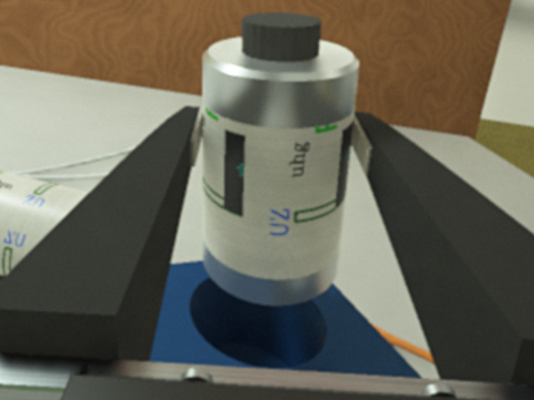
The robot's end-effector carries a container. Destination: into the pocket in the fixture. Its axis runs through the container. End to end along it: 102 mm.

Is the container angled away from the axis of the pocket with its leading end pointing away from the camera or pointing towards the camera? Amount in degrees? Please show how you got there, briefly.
If it were straight, the container would be seen about 59° from end-on
It's seen about 51° from end-on
Its tail end leans 59 - 51 = 8° towards the camera, so its leading end points away from the camera
=> away, 8 deg
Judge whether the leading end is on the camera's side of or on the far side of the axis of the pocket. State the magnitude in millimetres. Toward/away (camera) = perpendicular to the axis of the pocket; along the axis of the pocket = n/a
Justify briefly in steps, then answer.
Leading end at (269, 257), pocket at (257, 312)
Gap along the axis ≈ 23.7 mm
Pushed straight in, it lands at (260, 307)
Its miss has a component of 5.9 px away from the camera
Scale that way ≈ 1.52 px/mm
Offset = 5.9 / 1.52 = 3.9 mm
=> far side, 3.9 mm
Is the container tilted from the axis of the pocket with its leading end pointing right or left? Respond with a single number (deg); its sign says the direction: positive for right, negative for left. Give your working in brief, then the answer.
Leading end at (269, 257)
50 mm back along its center line: (274, 151)
If it were straight, that would be at (290, 146)
The difference has a component of 14.2 px left
At about 2.54 px/mm, that's 14.2 / 2.54 = 5.6 mm
Its tail end leans asin(5.6 / 50) = 6° that way, so its leading end points right
=> 6
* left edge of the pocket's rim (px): (191, 294)
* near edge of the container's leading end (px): (261, 304)
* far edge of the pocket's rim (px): (265, 273)
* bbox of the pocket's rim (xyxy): [189, 270, 327, 368]
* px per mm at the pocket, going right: 2.4
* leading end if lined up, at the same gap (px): (267, 262)
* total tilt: 10 deg
